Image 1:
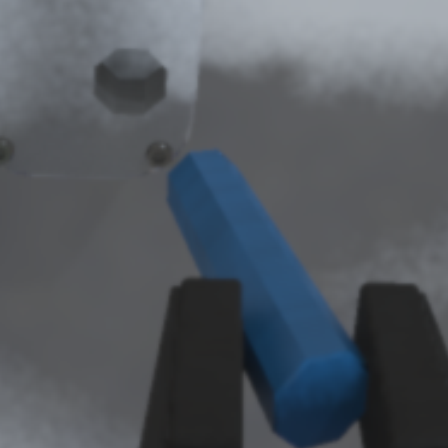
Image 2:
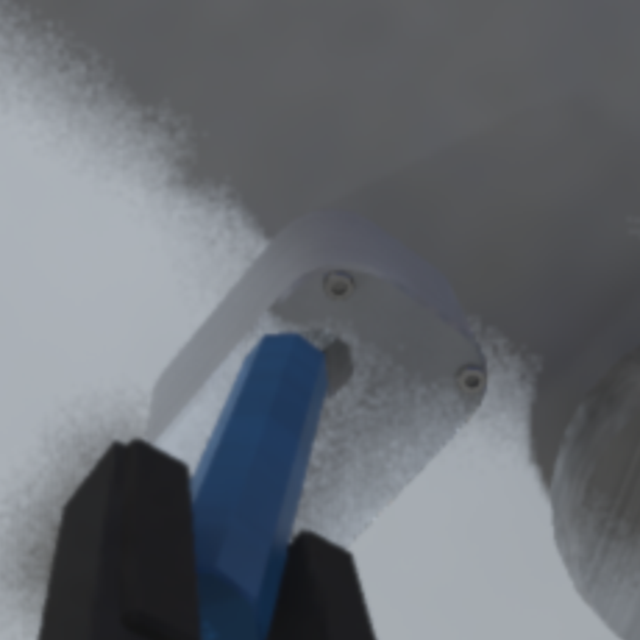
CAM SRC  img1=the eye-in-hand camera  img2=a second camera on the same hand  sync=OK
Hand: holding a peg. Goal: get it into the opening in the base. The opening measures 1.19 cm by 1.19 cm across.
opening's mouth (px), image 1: [130, 82]
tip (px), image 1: [201, 182]
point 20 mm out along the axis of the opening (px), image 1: [125, 142]
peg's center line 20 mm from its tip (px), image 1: [242, 256]
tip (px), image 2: [286, 369]
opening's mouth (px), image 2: [313, 365]
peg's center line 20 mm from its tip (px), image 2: [258, 453]
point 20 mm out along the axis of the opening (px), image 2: [326, 445]
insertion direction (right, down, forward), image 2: [0.01, -0.28, 0.96]
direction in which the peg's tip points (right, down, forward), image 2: [0.22, -0.21, 0.95]
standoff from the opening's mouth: 20.3 mm
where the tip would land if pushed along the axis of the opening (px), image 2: [279, 296]
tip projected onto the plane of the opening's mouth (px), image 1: [196, 117]

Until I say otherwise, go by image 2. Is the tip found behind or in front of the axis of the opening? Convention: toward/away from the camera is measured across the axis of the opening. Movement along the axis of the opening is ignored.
in front

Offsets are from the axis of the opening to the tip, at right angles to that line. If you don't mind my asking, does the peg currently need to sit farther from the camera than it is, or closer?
farther

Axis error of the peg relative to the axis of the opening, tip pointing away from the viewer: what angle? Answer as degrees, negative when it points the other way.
6

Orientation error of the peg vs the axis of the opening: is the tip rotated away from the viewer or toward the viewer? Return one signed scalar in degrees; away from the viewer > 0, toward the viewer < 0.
6

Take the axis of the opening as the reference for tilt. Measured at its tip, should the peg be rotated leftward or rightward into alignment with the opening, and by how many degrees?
Leftward, 12°
